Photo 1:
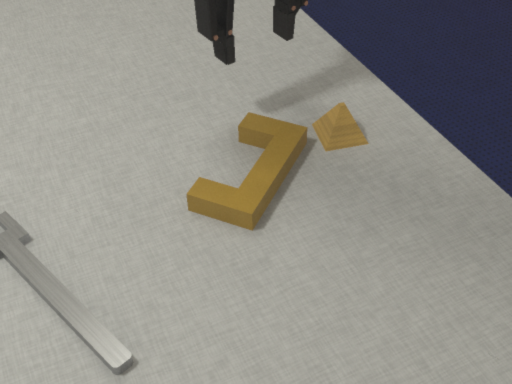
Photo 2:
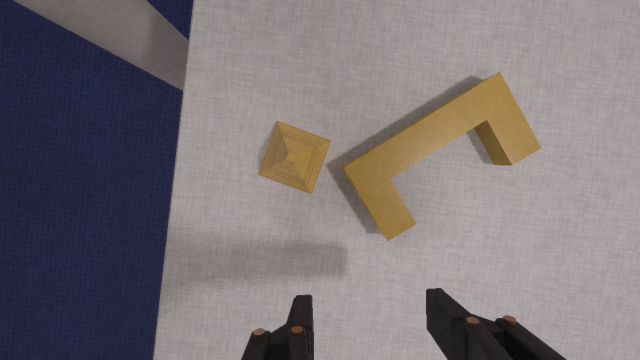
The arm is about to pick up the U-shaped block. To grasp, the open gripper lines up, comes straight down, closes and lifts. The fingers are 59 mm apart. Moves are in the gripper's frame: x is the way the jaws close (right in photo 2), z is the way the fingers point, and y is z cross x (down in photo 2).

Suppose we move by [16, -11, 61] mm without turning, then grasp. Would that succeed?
No.

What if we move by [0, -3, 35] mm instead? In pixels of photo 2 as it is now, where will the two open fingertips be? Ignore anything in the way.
[312, 280] and [404, 275]

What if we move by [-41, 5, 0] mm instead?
[234, 328] and [348, 322]
